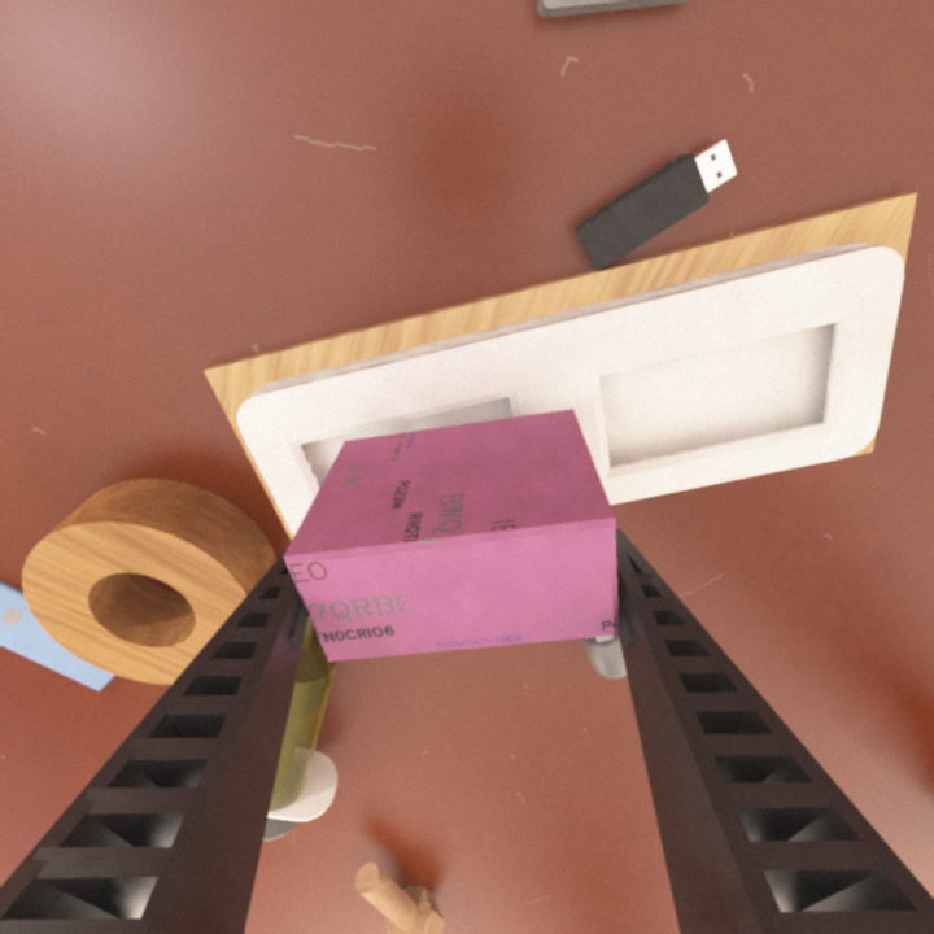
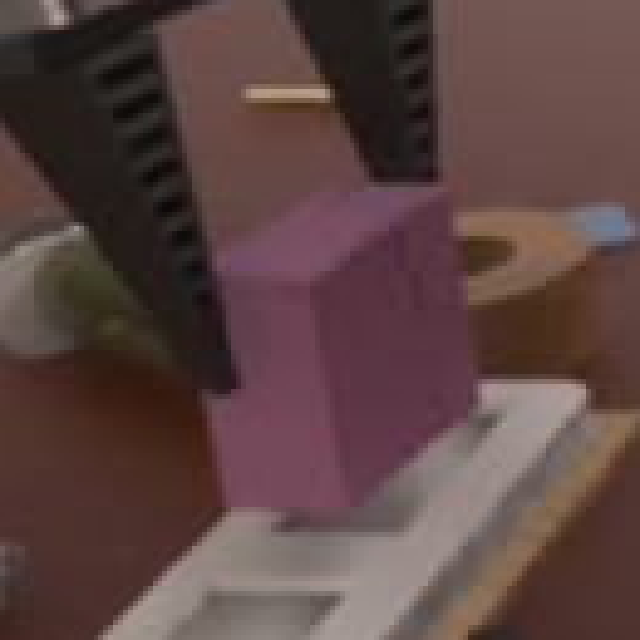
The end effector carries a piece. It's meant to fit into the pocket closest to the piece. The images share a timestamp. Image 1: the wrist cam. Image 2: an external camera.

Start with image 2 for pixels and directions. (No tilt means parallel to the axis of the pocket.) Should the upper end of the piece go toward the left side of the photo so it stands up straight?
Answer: Yes
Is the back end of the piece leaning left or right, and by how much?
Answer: Right, 2°
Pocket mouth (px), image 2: [391, 464]
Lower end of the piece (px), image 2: [358, 456]
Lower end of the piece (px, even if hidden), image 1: [465, 469]
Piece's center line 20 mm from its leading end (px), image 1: [462, 518]
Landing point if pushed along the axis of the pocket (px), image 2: [366, 494]
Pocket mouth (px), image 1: [416, 468]
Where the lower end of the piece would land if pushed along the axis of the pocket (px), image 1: [465, 454]
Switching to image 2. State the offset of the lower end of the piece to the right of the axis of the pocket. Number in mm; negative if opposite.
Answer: -6
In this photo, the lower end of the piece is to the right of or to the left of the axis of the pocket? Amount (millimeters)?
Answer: 6 mm left
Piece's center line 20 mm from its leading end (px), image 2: [340, 352]
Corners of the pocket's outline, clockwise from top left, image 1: [298, 446], [509, 398], [528, 488], [335, 528]
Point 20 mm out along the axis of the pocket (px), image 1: [409, 513]
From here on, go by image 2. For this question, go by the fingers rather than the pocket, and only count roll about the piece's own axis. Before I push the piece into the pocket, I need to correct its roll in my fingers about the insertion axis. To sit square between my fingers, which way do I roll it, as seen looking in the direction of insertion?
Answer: Clockwise
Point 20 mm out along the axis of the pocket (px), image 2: [371, 365]
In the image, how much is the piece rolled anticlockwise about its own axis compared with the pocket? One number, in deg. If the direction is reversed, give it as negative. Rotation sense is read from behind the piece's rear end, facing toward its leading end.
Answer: -4
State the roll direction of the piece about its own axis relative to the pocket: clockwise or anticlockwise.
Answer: Clockwise
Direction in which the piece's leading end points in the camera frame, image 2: [0.10, 0.90, 0.42]
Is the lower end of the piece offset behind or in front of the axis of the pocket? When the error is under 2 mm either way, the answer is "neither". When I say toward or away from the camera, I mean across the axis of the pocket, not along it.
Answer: In front
